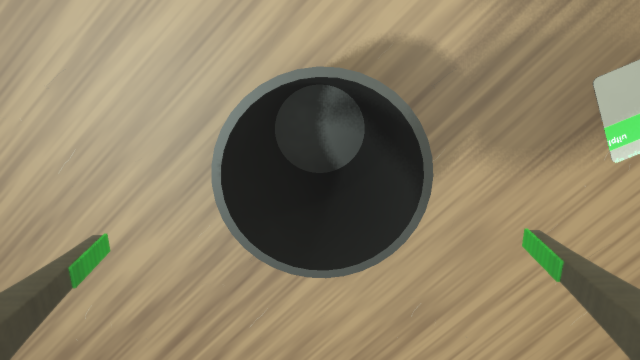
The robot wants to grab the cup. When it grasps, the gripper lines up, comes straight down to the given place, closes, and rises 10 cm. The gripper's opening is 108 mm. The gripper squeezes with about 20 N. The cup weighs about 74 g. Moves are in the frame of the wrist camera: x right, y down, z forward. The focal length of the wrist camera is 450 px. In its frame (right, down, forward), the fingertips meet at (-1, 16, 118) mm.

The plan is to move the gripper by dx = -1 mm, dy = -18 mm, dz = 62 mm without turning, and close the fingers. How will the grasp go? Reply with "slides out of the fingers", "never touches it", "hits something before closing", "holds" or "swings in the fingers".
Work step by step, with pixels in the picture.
Open fingertips: (180, 175) and (452, 172)
Their height above the table: 86 mm
Way in: clear.
The fingers overlap it by 11 mm from their tips.
Width at the pads: 81 mm
Once gripped, the pads press on it head-on.
Weight: about 74 g
Center of mass: (320, 147), 8 mm horizontally from the middle of where it's gripped
The pads can hold that.
Answer: holds

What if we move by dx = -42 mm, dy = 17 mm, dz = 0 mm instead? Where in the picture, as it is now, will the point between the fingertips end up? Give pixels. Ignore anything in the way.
(156, 303)

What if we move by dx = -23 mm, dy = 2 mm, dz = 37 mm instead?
(249, 230)

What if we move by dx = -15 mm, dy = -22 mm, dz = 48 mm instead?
(275, 161)

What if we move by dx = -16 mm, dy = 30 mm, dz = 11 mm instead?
(261, 340)

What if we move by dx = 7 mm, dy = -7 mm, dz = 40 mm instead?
(338, 205)

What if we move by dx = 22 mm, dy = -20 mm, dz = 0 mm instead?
(401, 164)

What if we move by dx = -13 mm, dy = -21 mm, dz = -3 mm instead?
(266, 157)
